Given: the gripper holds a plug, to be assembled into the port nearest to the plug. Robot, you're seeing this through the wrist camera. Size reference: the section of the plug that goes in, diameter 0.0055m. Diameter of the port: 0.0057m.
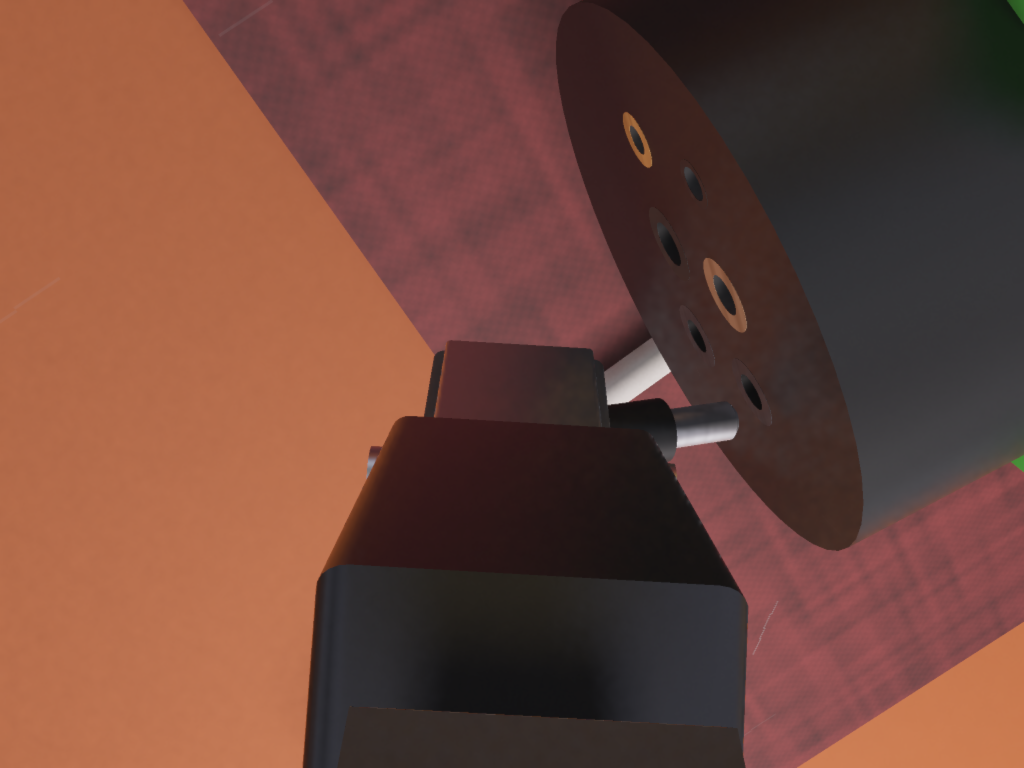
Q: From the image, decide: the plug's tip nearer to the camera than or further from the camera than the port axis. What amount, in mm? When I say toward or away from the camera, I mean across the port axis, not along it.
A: Further, 0.6 mm
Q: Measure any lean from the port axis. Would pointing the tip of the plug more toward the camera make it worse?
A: No
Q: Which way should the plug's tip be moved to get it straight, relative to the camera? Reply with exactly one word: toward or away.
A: toward
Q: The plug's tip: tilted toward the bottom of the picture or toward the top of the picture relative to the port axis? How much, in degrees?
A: Down, 17°
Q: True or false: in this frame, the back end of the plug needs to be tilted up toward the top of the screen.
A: False
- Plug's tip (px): (731, 419)
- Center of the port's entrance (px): (751, 392)
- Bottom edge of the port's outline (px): (761, 409)
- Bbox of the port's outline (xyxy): [741, 374, 762, 410]
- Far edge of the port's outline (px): (747, 394)
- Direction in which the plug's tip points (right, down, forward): [0.94, -0.12, 0.31]
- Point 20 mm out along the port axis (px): (626, 456)
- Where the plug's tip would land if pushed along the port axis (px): (758, 406)
